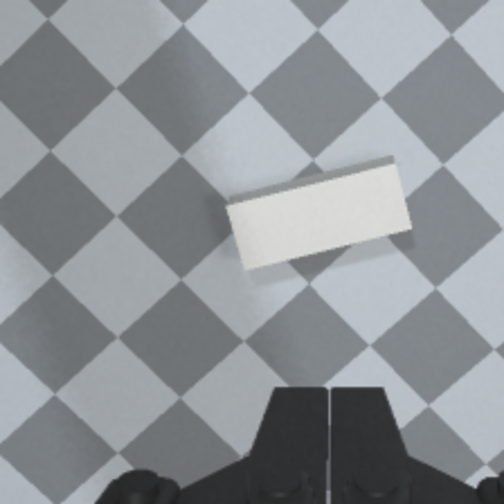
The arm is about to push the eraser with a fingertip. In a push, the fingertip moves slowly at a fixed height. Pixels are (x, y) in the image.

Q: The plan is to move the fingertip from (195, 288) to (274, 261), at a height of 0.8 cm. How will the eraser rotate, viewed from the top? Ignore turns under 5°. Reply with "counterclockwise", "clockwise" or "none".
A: counterclockwise
